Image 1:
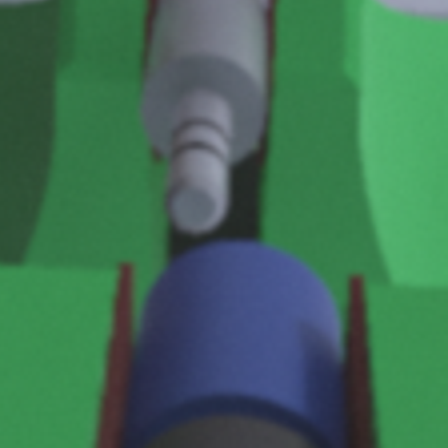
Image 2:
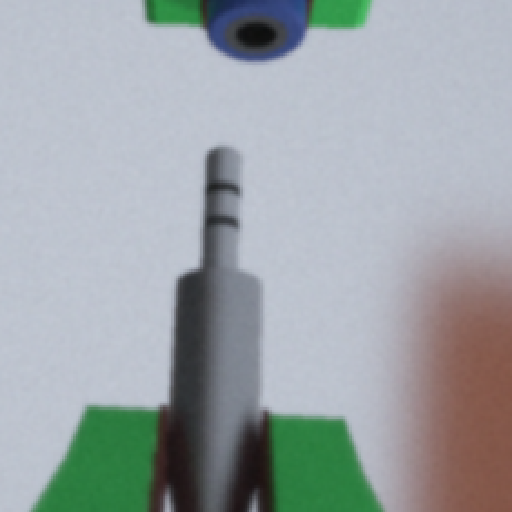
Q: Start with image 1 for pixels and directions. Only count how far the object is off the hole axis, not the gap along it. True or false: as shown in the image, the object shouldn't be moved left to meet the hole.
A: True

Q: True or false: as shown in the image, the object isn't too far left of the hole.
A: False

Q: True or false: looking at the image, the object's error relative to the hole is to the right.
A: False
